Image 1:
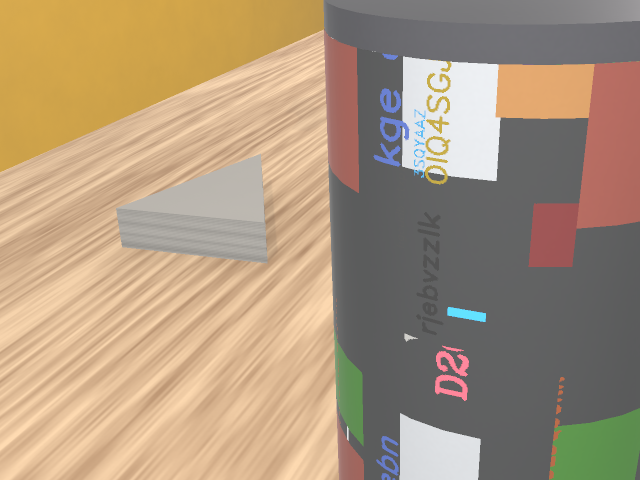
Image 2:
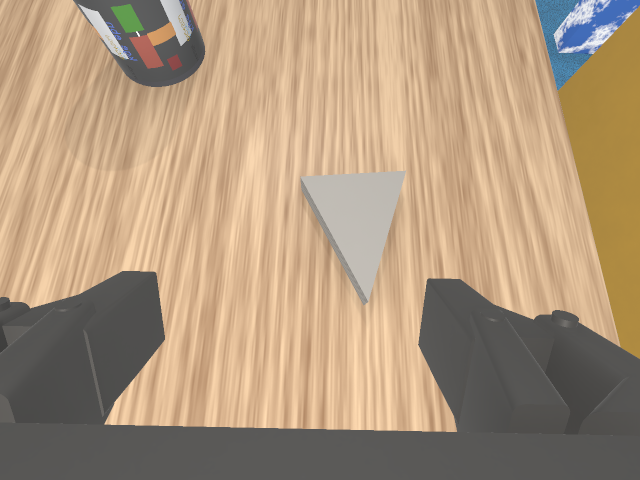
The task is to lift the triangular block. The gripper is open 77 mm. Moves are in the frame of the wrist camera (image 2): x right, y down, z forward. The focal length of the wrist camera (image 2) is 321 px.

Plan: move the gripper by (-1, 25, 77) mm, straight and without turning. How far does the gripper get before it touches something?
All the way

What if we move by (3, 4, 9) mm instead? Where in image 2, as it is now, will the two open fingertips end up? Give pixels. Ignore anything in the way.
(185, 312) and (424, 318)

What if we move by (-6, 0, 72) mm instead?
(218, 278) and (366, 281)

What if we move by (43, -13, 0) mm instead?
(306, 264) and (567, 270)

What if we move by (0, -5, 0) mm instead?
(161, 291) and (422, 297)

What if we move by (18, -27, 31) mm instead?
(244, 221) and (442, 225)

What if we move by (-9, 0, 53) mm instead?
(197, 283) and (365, 287)

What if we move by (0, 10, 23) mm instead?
(192, 322) and (402, 327)

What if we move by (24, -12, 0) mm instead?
(243, 268) and (504, 274)
